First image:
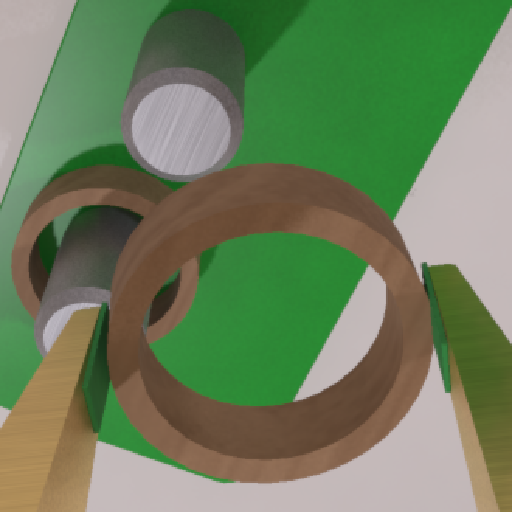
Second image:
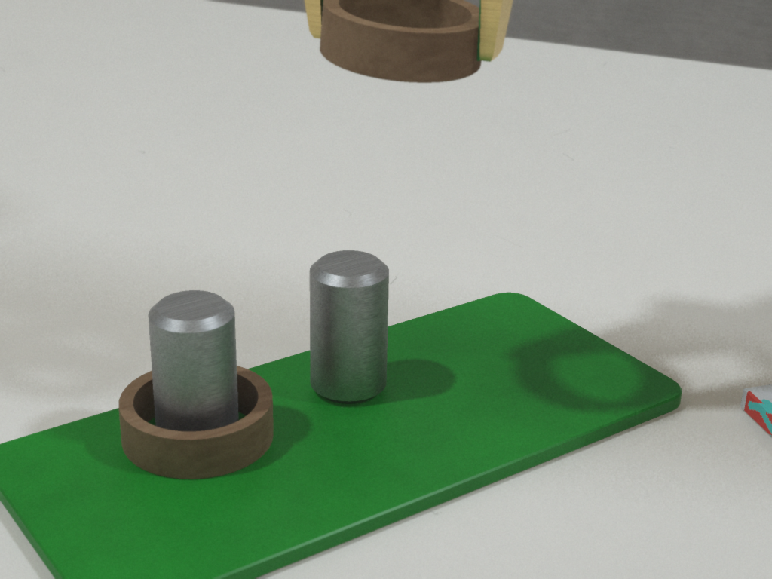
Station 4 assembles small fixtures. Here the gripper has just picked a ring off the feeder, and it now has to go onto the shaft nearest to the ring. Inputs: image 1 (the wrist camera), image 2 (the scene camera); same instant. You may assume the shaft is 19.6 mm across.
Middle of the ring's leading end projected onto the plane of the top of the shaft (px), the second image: [394, 275]

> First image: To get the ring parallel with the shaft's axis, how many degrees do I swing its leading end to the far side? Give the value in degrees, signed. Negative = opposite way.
-1

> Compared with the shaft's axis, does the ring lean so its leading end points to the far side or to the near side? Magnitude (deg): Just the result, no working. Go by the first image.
Far side, 1°
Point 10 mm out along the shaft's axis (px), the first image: [177, 155]

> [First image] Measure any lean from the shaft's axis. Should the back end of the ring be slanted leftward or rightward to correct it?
It should be slanted leftward.

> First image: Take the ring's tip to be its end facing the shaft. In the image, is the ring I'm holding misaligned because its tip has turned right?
No

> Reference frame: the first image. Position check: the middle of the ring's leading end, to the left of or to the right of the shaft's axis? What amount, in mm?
Right, 13.0 mm

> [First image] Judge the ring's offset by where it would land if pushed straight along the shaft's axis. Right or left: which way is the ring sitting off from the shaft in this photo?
right
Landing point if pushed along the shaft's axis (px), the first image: [263, 131]
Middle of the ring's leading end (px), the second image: [400, 56]
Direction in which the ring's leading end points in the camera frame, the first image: [-0.08, -0.46, 0.88]
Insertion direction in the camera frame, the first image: [0.00, -0.48, 0.88]
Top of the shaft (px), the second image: [349, 263]
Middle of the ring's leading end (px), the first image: [263, 303]
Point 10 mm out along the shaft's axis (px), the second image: [349, 225]
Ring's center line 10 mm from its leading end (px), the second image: [405, 12]
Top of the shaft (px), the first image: [181, 130]
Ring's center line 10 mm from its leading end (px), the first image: [271, 347]
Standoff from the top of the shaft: 54.0 mm

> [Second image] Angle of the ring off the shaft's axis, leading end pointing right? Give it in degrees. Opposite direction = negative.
-4

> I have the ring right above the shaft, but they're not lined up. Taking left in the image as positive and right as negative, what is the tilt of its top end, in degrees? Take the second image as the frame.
-4°

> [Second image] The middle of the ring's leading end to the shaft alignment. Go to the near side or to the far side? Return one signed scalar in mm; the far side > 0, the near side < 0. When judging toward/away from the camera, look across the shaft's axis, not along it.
6.9

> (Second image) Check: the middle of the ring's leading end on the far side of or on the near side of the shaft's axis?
Near side
